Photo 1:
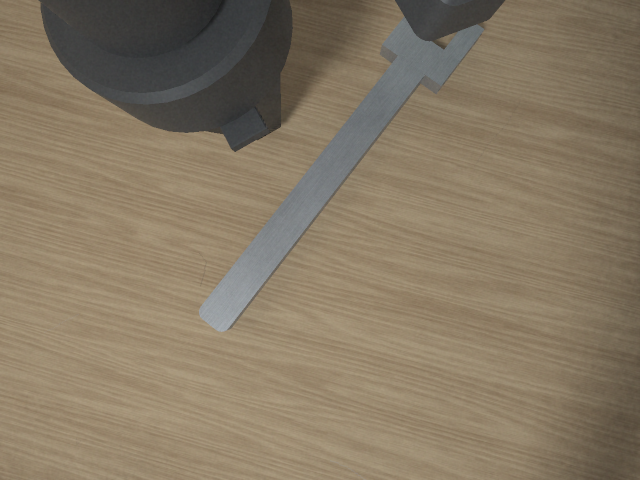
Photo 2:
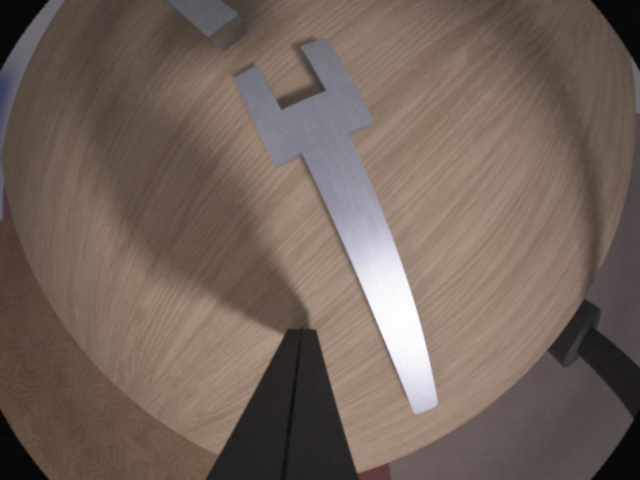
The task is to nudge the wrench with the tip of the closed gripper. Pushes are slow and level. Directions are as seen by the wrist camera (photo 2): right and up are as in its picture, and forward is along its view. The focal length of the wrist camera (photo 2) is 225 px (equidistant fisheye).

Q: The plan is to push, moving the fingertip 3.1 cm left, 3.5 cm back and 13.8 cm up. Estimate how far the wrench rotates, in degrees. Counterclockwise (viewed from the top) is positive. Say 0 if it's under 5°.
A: 0

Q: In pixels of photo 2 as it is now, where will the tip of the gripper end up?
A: [236, 64]

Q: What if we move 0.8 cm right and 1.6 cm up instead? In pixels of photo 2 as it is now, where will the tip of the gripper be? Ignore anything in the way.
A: [318, 310]
